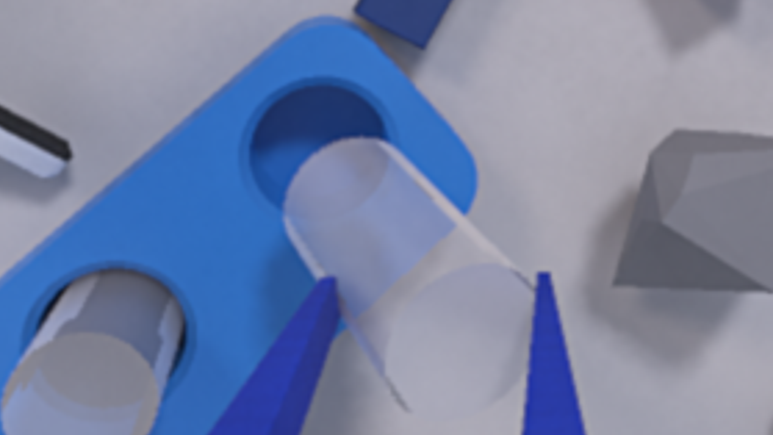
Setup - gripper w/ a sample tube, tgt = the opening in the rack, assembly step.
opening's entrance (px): x=320, y=154
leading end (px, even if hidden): x=349, y=199
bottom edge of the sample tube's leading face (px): x=346, y=254
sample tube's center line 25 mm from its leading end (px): x=398, y=259
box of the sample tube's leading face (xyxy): [289, 142, 406, 255]
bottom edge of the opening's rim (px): x=321, y=222
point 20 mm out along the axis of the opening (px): x=322, y=176
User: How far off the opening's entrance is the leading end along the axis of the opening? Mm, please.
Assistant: Can't tell exactly when looking along the axis: roughly 9 to 33 mm. A look from the side would help.
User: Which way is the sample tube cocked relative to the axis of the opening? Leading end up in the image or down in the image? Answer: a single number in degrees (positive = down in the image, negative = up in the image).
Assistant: -11
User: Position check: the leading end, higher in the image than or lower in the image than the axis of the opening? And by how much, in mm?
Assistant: 3.7 mm lower
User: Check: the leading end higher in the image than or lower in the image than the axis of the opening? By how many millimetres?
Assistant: 3.7 mm lower
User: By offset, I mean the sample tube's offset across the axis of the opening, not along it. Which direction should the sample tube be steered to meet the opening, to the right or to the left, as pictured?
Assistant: It should be steered to the left.
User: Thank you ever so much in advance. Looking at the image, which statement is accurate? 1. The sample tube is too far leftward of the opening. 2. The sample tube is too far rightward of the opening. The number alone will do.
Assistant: 2
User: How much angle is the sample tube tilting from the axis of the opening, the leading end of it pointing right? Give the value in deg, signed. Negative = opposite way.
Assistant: -16
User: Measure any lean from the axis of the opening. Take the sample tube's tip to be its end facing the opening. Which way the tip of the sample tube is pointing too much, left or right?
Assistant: It points too much to the left.
